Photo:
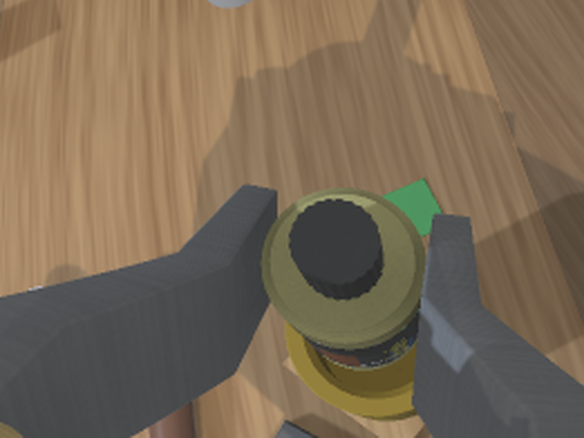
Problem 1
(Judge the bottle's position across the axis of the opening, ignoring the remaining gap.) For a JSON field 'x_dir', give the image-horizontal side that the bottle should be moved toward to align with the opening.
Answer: right
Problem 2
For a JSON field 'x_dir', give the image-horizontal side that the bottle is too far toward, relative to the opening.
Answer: left
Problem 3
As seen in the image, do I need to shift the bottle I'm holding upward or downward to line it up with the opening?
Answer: downward
